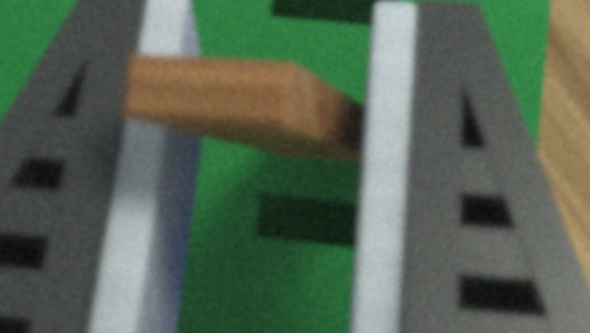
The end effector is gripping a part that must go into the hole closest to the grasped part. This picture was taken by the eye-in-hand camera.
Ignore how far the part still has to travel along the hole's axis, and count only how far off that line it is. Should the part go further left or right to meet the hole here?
left

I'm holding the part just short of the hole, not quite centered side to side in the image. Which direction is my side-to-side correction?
Leftward.

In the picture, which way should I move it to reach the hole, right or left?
left

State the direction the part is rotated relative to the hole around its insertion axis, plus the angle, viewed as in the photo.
counterclockwise, 2°

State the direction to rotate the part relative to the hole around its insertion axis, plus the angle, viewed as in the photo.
clockwise, 2°

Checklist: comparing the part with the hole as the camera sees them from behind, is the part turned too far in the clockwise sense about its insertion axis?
No

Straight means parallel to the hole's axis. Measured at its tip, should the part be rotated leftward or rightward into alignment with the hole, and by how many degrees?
Leftward, 6°

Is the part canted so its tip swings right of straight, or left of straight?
Right

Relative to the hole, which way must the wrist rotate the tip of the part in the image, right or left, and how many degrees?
Left, 6 degrees

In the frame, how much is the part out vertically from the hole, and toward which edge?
6 mm, toward the top edge

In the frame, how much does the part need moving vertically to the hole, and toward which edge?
6 mm, toward the bottom edge

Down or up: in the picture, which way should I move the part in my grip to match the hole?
down
